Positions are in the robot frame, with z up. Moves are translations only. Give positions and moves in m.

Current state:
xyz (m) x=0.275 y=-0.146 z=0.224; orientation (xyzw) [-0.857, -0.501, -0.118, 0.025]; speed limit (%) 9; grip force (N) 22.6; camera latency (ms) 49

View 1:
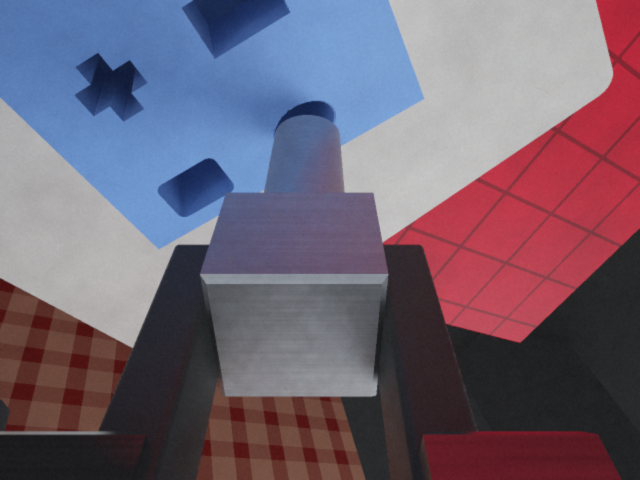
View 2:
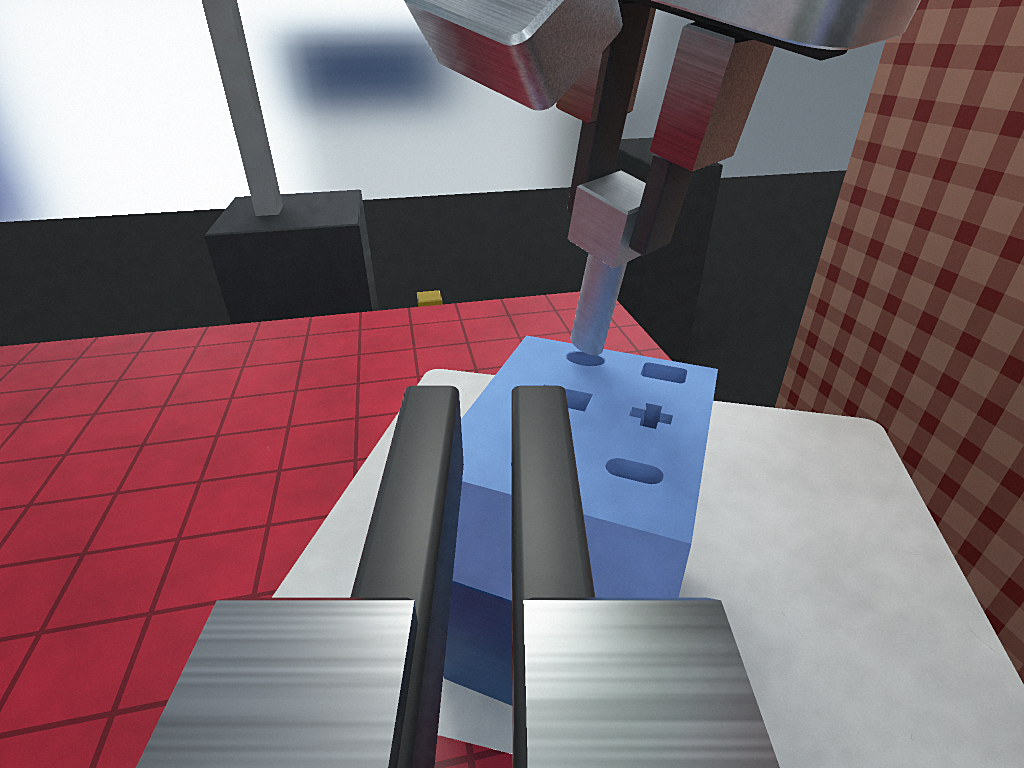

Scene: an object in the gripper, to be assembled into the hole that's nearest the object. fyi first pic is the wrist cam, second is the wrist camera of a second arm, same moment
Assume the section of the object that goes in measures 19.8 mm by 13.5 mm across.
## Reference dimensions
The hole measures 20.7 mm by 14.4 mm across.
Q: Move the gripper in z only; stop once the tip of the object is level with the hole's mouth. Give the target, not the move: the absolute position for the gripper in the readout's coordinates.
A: x=0.275 y=-0.146 z=0.215
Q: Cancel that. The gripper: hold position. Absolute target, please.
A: x=0.275 y=-0.146 z=0.224
